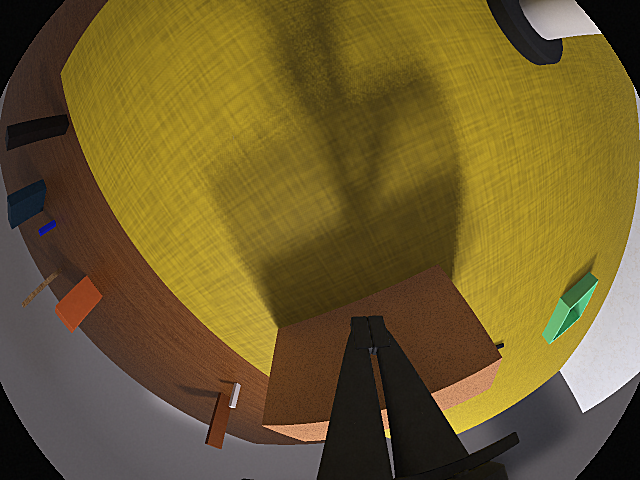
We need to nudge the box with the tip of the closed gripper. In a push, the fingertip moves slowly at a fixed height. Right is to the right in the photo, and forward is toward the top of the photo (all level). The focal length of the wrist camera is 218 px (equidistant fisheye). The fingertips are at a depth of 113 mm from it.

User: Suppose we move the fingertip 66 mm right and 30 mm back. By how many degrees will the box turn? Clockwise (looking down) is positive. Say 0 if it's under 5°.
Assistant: 21

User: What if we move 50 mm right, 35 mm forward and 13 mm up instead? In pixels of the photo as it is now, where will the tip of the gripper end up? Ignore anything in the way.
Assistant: (475, 278)

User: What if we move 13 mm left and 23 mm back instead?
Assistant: (340, 344)

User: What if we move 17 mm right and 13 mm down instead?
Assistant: (389, 303)

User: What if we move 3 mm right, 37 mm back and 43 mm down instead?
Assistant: (355, 312)
